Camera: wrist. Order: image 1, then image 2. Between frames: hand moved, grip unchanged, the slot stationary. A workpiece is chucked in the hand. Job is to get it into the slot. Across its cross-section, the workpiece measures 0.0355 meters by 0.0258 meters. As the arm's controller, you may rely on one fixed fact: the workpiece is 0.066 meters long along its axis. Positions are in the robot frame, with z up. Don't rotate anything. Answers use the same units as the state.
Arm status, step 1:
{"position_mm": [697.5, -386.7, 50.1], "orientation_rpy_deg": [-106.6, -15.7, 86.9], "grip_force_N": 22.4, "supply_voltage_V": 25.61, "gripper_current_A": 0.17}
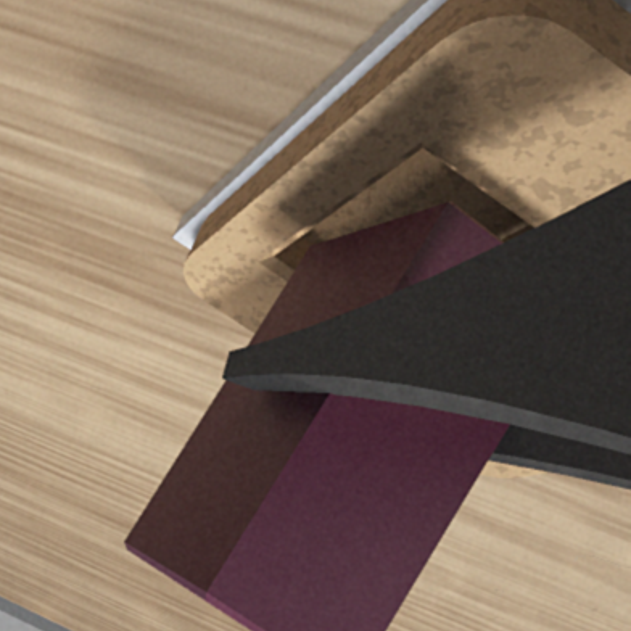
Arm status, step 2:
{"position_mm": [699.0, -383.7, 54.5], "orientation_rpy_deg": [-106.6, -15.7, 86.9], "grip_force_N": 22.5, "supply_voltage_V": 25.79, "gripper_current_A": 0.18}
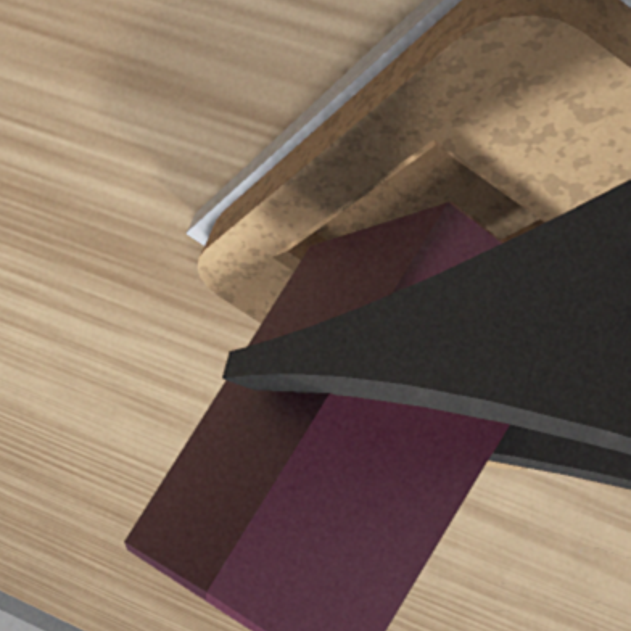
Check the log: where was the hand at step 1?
[697.5, -386.7, 50.1]

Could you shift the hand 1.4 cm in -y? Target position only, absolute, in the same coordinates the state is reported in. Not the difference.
[699.0, -397.7, 54.5]
